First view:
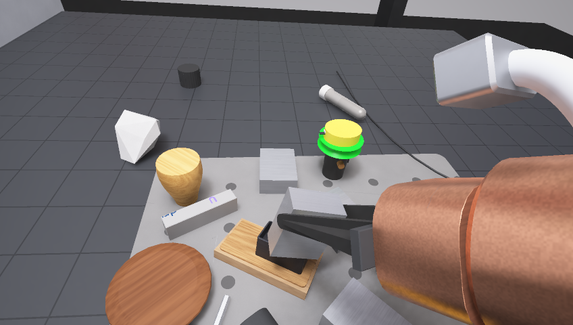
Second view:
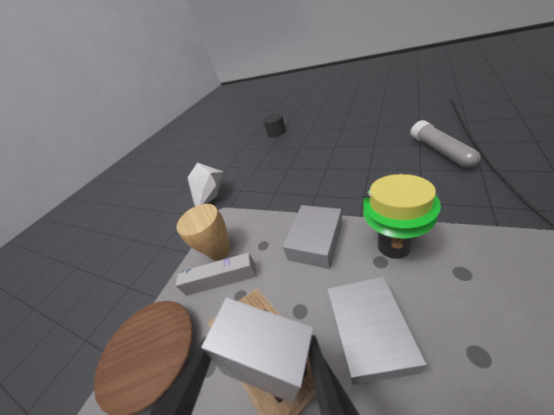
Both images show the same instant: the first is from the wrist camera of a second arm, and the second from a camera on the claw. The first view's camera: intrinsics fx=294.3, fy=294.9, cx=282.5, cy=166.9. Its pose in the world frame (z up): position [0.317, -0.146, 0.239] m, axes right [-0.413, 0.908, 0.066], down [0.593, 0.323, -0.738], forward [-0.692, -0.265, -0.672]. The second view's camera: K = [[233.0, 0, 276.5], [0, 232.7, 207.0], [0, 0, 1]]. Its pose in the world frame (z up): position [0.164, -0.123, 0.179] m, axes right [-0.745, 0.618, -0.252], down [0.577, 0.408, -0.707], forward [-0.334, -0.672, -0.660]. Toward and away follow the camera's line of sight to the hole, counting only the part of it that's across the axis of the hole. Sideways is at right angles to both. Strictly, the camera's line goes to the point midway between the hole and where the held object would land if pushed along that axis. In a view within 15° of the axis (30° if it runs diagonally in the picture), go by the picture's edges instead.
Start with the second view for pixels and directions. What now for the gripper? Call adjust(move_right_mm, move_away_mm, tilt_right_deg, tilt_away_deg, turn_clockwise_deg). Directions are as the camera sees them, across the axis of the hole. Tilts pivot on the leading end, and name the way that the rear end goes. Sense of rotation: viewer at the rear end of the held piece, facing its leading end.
adjust(7.4, 12.7, -3, 11, 33)
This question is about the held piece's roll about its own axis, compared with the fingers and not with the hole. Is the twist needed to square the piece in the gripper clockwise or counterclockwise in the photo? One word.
counterclockwise
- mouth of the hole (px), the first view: (286, 238)
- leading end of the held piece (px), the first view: (292, 246)
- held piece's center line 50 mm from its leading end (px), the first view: (314, 207)
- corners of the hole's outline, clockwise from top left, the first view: (270, 221), (312, 239), (304, 256), (259, 236)
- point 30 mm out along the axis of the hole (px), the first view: (291, 212)
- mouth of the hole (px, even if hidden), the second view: (269, 344)
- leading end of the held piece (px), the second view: (263, 366)
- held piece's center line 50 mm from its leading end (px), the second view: (259, 341)
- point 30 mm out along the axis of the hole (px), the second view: (262, 320)
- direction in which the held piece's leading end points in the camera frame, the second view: [-0.01, 0.70, 0.71]
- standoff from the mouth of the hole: 0.5 cm
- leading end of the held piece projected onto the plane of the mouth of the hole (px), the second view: (264, 369)
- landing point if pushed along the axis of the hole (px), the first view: (291, 250)
